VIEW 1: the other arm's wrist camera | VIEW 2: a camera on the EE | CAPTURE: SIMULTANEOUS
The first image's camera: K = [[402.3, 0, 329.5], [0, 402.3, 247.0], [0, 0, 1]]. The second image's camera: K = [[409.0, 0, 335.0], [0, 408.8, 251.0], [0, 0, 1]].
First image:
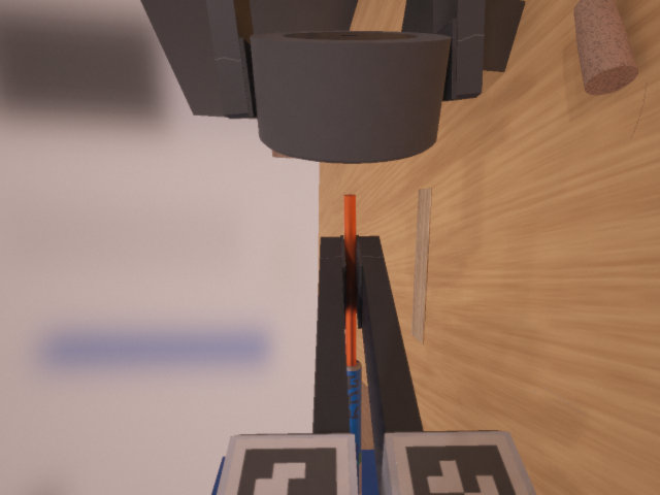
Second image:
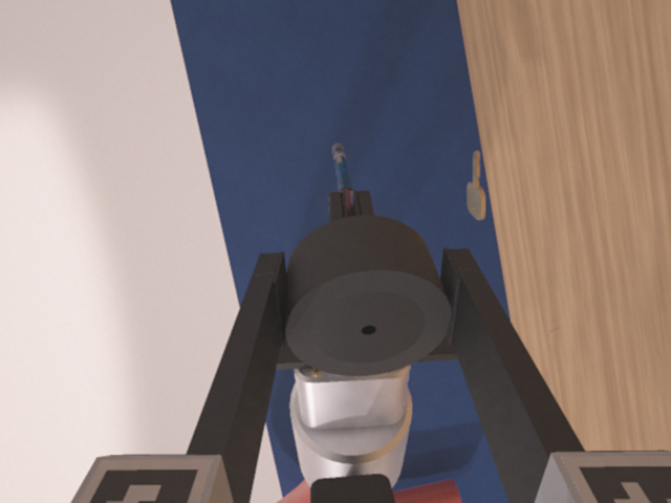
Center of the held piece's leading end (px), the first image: (347, 135)
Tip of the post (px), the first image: (349, 195)
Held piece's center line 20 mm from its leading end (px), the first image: (349, 43)
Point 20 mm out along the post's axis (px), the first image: (349, 112)
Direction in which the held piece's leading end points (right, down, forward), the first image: [0.00, 0.86, 0.51]
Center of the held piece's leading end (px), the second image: (358, 271)
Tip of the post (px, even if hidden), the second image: (356, 245)
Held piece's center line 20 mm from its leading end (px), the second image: (368, 325)
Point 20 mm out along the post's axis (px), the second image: (362, 278)
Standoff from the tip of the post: 14.7 mm
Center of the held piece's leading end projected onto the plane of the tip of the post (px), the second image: (354, 248)
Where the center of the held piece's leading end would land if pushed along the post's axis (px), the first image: (347, 196)
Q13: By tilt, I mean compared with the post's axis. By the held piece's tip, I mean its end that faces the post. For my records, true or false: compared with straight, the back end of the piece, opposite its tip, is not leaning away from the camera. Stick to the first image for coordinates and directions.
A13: True
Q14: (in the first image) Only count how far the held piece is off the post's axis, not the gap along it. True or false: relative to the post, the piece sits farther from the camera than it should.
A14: False
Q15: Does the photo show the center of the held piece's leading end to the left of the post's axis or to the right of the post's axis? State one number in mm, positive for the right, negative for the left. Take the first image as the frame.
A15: -0.5
